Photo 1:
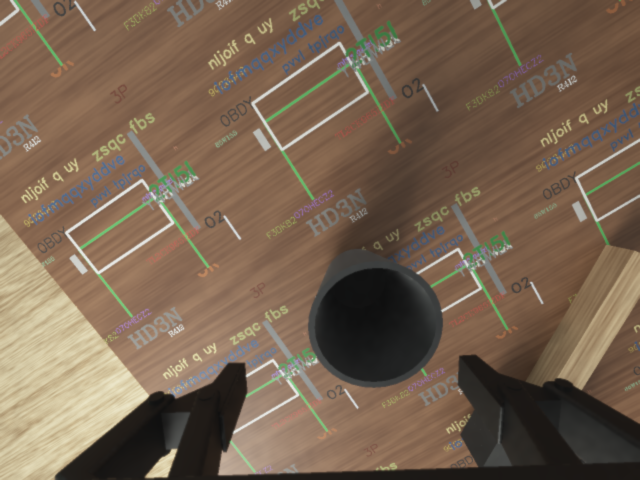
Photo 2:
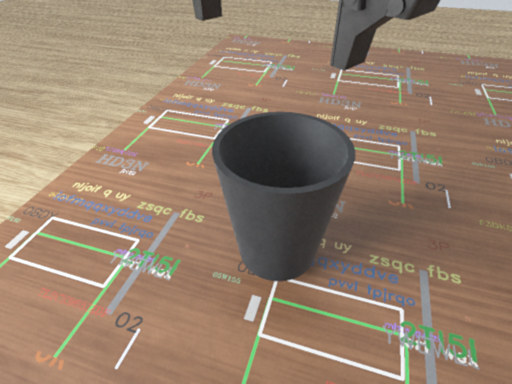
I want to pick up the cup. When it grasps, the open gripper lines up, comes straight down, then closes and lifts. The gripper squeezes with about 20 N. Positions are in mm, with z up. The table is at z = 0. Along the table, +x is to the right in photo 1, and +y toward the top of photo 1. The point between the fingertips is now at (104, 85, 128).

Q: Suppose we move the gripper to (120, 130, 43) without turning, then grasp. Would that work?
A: No.
